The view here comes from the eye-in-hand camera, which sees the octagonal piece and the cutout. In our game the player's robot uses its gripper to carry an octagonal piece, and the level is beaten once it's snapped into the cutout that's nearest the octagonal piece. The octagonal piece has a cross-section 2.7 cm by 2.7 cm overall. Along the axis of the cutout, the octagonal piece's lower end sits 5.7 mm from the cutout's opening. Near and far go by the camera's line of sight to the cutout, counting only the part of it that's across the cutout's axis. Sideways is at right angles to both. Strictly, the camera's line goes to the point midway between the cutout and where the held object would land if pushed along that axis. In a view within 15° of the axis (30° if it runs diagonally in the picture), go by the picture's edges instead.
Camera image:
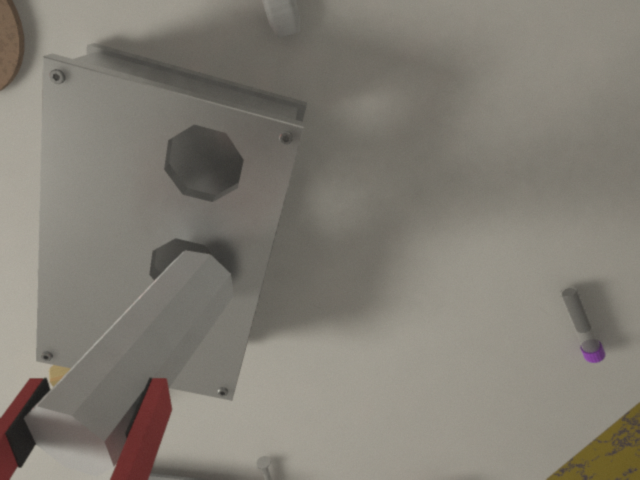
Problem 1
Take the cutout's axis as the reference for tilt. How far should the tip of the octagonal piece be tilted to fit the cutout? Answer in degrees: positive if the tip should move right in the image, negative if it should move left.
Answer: -12°
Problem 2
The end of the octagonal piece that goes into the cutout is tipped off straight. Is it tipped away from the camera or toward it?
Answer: toward
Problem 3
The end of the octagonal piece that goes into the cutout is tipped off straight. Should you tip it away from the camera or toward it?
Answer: away
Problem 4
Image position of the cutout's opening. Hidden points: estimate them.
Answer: (184, 270)
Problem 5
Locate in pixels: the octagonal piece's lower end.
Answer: (202, 279)
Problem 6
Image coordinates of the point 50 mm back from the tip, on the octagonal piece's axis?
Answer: (131, 366)
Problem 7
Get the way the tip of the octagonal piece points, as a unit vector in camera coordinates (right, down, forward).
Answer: [0.28, -0.51, 0.81]
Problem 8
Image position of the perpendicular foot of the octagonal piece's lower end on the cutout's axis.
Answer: (181, 277)
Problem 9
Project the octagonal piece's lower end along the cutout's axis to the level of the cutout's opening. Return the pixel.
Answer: (205, 272)
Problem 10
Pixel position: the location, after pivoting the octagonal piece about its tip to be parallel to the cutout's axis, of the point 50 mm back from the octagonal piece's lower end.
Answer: (170, 360)
